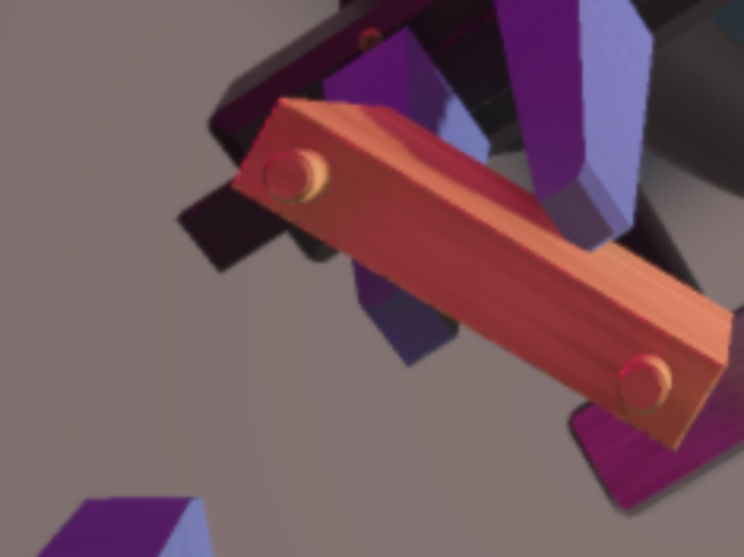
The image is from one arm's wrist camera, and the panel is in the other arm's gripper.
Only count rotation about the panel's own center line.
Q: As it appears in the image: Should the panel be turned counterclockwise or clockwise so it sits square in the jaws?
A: Clockwise
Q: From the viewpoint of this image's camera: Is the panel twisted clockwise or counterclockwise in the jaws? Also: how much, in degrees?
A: 26.9 degrees counterclockwise
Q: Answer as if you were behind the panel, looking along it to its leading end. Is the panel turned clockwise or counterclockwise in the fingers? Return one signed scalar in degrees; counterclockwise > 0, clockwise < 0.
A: -26.9
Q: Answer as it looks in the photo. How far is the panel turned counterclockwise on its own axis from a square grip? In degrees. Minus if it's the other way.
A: 26.9
